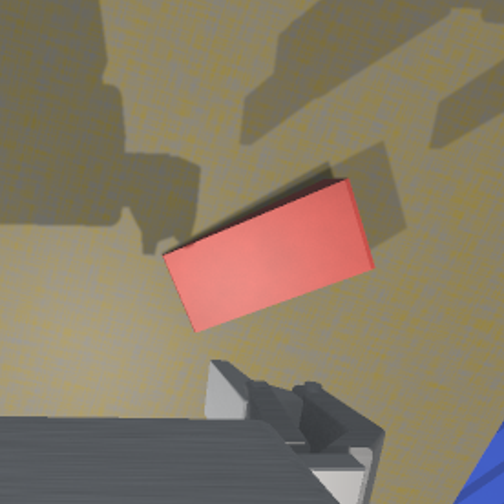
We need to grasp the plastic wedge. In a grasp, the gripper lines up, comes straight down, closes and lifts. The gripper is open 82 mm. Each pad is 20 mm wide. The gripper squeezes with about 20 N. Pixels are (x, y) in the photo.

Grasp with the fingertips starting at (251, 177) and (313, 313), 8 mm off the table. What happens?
It's held firmly, and lifts cleanly.
